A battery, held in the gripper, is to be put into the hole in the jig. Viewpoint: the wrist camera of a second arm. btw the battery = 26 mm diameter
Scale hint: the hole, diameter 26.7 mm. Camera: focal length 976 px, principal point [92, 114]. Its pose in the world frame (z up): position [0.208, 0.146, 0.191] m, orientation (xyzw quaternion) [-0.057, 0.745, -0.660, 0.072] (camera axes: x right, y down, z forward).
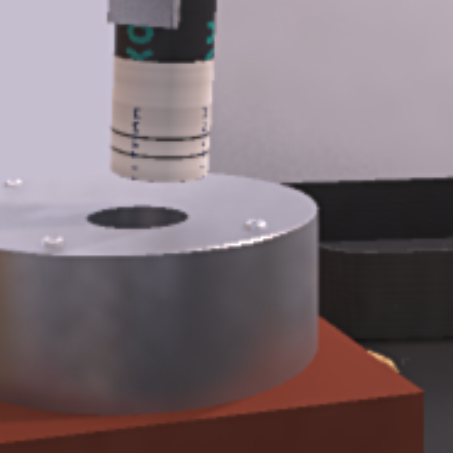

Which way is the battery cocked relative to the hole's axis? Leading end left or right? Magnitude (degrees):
Left, 4°
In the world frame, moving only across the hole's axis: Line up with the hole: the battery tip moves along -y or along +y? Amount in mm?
Hard to tell from this view: probably between 1 mm +y and 11 mm +y. I'd look again from closer, or from another side.
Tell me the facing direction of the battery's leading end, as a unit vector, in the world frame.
[0.07, -0.06, -1.00]
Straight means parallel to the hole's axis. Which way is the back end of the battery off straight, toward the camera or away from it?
Toward the camera, by 4°.
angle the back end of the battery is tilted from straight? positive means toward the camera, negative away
+4°
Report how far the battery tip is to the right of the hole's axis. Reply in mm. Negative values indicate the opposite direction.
6
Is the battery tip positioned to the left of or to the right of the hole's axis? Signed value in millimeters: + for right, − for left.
6
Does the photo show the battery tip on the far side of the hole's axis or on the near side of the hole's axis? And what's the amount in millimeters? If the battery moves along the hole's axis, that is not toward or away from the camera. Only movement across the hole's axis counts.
Hard to tell from this view: probably between 3 mm to the far side and 15 mm to the far side. A closer look or another angle would help.
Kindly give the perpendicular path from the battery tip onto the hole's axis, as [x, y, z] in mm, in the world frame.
[5.0, 6.9, 0.0]
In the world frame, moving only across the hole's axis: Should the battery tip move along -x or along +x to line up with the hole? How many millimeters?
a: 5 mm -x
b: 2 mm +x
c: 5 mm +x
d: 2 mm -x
c
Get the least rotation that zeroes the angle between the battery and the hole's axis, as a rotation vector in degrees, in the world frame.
[4, 4, 0]
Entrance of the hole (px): [137, 217]
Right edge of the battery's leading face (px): [207, 173]
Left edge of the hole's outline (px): [86, 218]
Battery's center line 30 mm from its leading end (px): [163, 59]
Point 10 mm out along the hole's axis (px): [136, 179]
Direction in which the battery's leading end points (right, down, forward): [-0.03, 0.98, 0.19]
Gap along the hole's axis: 11 mm
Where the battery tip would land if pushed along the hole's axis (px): [159, 211]
